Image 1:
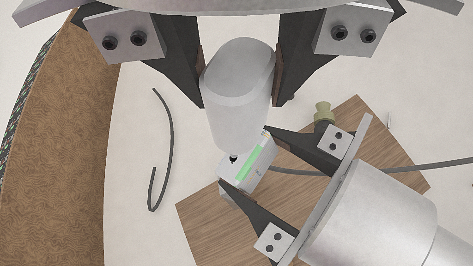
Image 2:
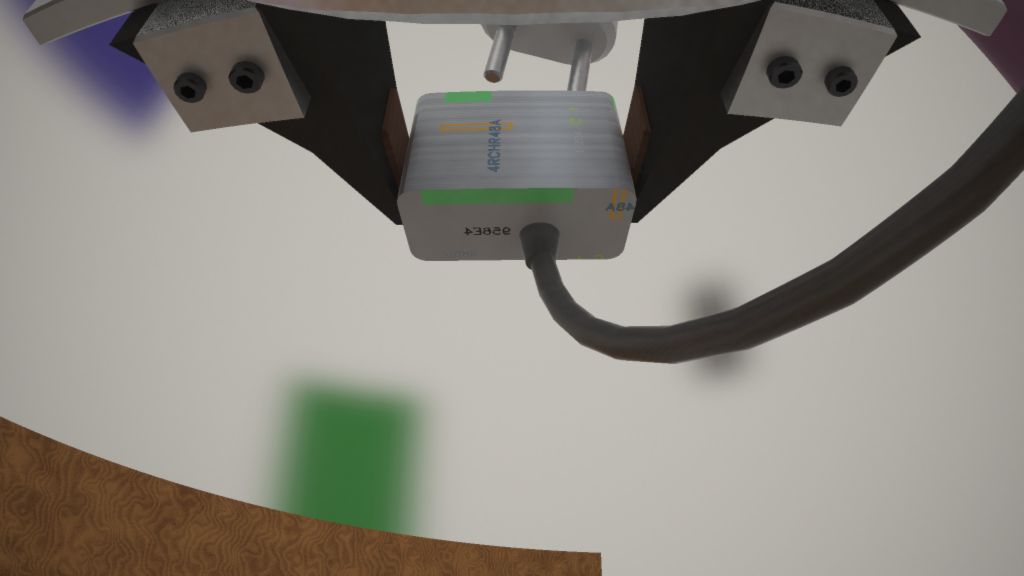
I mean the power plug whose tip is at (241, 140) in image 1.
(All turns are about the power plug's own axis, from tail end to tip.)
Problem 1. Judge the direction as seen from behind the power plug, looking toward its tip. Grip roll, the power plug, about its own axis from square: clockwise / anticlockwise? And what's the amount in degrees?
Clockwise, 26 deg

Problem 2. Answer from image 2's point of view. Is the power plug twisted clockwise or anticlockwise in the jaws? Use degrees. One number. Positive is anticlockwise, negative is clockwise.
26

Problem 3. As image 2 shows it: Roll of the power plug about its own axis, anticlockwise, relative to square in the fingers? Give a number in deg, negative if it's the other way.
26

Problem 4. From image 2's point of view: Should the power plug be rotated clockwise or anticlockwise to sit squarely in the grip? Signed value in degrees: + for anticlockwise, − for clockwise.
-26
